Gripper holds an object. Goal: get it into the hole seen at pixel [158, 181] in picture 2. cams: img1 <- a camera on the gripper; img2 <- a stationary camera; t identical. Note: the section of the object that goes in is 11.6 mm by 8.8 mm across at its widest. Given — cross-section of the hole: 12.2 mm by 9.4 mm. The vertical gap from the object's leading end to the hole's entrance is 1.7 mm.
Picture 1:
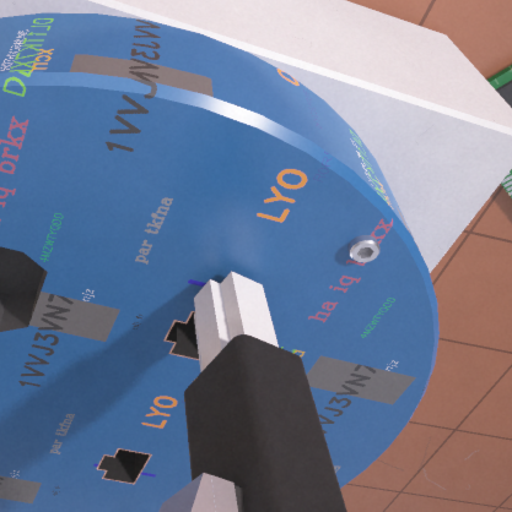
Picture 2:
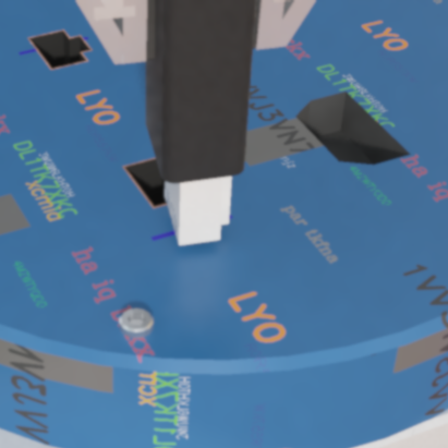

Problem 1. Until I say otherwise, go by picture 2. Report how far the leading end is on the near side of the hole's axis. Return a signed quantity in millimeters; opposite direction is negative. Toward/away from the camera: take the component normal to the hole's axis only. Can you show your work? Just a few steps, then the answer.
Picture 2: leading end at (191, 218), hole at (158, 181)
Picture 1: leading end at (227, 298), hole at (199, 337)
Let g be the gap along the axis, d the offset away from picture 2's camera, and s the offset to the right in picture 2
s ≈ 5.7 mm
In picture 2 it looks -5.9 mm out along the axis: 0.8 g + 0.6 d - 0.01 s = -5.9
In picture 1 it looks 5.2 mm across the axis (right is positive): -0.75 d - 0.66 s = 5.2
Solving: g = 1.7 mm, d = -11.9 mm
Final answer: 11.9
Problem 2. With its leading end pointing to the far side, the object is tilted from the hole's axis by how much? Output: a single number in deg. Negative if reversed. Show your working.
If it were straight, the object would be seen about 51° from end-on
It's seen about 46° from end-on
Its tail end leans 51 - 46 = 5° to the near side, so its leading end points to the far side
Final answer: 5
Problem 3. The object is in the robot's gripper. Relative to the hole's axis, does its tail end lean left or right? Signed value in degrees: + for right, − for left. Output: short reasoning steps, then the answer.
Leading end at (191, 218)
30 mm back along its center line: (196, 67)
If it were straight, that would be at (198, 57)
The difference has a component of 1.9 px left
At about 6.91 px/mm, that's 1.9 / 6.91 = 0.3 mm
Its tail end leans asin(0.3 / 30) = 1° that way, so its leading end points right
Final answer: -1
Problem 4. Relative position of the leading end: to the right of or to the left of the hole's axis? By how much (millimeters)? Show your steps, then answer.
Leading end at (191, 218), hole at (158, 181)
Gap along the axis ≈ 1.7 mm
Pushed straight in, it lands at (191, 227)
Its miss has a component of 34.5 px right
Scale that way ≈ 6.02 px/mm
Offset = 34.5 / 6.02 = 5.7 mm
Final answer: right, 5.7 mm
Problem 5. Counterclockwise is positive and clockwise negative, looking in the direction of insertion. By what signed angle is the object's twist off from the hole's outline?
-14°
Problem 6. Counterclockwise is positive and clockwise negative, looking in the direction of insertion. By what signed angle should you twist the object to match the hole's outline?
+14°
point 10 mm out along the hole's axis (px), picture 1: (201, 387)
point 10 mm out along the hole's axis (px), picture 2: (159, 132)
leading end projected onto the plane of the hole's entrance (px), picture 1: (226, 290)
